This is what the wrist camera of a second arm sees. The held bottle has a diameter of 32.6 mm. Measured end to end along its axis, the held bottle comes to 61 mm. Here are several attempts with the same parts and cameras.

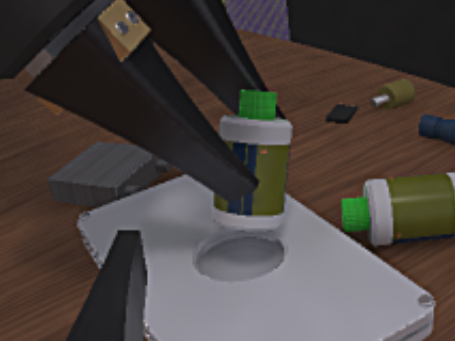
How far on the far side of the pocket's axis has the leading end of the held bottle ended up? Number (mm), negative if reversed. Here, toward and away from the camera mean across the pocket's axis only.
4
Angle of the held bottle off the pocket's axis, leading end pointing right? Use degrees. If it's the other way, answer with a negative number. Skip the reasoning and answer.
-12.9
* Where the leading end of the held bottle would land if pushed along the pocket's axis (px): (250, 245)
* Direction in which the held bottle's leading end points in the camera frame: [-0.10, 0.96, 0.27]
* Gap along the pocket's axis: 13 mm

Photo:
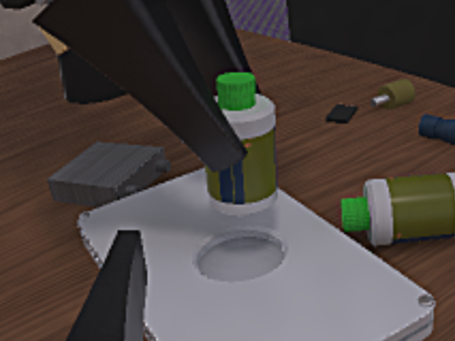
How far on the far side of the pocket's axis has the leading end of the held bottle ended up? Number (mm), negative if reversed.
15
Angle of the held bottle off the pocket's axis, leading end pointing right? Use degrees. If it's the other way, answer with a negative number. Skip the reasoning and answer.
-3.9
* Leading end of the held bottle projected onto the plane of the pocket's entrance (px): (247, 233)
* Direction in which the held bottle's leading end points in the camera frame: [0.02, 0.83, 0.56]
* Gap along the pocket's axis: 19 mm

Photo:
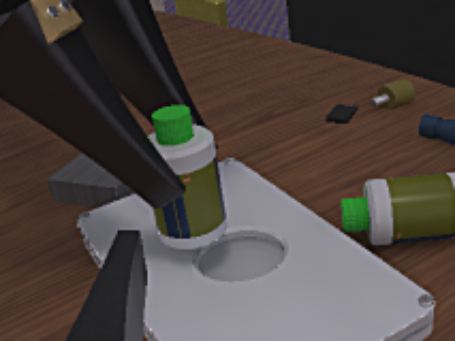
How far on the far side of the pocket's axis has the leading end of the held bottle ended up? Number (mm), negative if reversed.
8
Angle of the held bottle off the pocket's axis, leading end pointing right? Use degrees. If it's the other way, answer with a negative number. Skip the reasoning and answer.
0.0
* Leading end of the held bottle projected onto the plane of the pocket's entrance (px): (197, 250)
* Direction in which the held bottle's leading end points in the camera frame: [0.09, 0.82, 0.56]
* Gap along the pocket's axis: 11 mm

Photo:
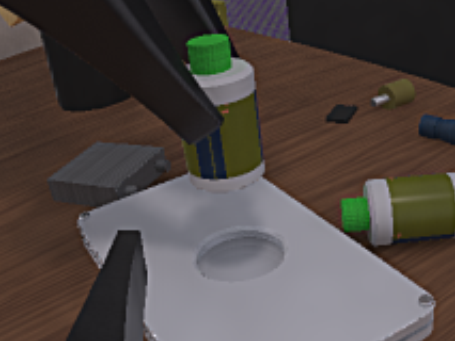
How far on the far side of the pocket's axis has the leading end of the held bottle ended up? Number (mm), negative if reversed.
-3
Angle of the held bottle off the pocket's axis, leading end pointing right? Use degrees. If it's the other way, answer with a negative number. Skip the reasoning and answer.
-0.2
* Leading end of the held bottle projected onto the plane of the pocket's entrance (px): (239, 256)
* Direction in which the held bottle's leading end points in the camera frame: [0.09, 0.83, 0.55]
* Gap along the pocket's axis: 42 mm

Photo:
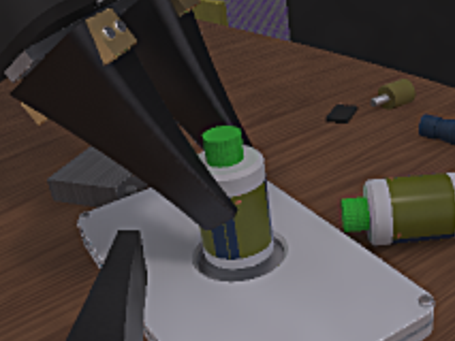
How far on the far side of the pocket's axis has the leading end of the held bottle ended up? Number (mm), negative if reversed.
0
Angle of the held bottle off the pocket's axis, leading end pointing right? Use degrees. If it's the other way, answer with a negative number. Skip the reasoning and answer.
0.0
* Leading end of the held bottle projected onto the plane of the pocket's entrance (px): (239, 251)
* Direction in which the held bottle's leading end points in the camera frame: [0.09, 0.82, 0.56]
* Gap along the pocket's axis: 0 mm

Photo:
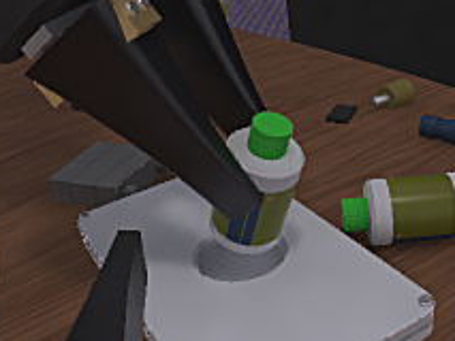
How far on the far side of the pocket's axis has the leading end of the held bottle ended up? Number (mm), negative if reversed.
-1
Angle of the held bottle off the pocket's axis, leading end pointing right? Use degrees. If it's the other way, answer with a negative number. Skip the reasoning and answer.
-16.4
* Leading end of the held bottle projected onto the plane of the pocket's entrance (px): (247, 252)
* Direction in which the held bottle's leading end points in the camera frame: [-0.23, 0.68, 0.70]
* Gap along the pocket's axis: 12 mm

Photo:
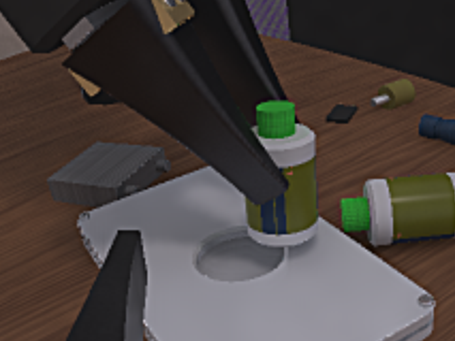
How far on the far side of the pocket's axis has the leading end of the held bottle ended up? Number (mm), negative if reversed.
1
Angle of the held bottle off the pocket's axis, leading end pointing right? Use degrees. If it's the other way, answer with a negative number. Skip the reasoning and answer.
-2.5
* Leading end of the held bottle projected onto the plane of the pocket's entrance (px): (284, 244)
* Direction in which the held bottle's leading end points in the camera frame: [0.06, 0.87, 0.48]
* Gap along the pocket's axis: 7 mm

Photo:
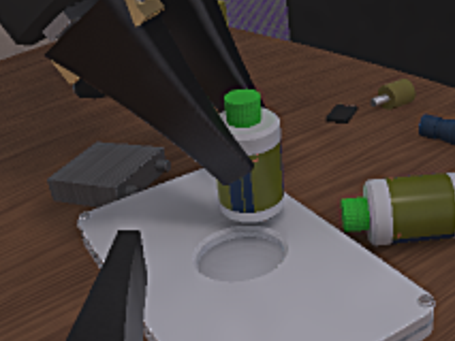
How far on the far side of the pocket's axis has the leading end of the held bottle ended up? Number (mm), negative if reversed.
29
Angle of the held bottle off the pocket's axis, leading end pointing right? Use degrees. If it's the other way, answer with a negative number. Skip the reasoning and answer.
-1.8
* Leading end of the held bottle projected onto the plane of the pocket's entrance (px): (253, 216)
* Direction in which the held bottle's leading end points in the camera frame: [0.05, 0.78, 0.62]
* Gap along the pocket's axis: 7 mm
